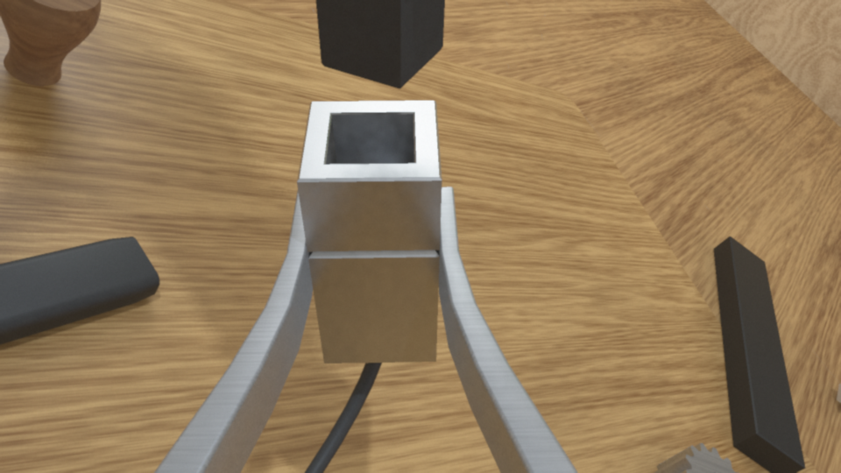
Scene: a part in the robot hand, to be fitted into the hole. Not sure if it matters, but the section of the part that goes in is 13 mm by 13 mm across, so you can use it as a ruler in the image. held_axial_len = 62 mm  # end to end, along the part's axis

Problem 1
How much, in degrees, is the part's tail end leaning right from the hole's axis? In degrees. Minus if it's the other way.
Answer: 1

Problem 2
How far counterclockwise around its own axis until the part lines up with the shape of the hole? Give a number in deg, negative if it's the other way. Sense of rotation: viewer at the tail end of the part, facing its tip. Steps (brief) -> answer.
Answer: Across its tip, its midline runs from x=347, y=48 to x=420, y=69
Matched to the hole, that would run from x=341, y=58 to x=425, y=58
So it's rolled about 29° clockwise
Answer: 29

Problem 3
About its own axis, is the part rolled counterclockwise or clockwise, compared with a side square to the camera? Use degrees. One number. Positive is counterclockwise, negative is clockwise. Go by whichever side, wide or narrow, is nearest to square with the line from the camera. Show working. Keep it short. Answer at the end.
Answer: Across its tip, its midline runs from x=347, y=48 to x=420, y=69
Square to the camera, that would run from x=341, y=59 to x=425, y=58
So it's rolled about 30° clockwise
Answer: -30

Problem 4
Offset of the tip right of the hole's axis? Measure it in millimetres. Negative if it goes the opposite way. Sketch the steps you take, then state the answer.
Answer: Tip at x=383, y=58, hole at x=371, y=136
Gap along the axis ≈ 12.6 mm
Pushed straight in, it lands at x=386, y=130
Its miss has a component of 14.9 px right
Scale that way ≈ 6.35 px/mm
Offset = 14.9 / 6.35 = 2.3 mm
Answer: 2.3

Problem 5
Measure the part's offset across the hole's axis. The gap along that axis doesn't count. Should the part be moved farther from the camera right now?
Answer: No

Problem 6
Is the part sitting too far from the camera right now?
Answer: Yes

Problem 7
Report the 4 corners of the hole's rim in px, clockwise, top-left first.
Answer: x=331, y=113, x=413, y=112, x=414, y=162, x=325, y=163

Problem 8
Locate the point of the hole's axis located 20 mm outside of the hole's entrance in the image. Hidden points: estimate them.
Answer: x=364, y=16

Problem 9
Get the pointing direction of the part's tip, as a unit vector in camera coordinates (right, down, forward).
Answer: [-0.02, 0.73, 0.68]

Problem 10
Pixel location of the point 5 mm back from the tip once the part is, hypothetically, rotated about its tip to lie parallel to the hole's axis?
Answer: x=382, y=26

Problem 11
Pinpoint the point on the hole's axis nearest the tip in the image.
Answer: x=367, y=64
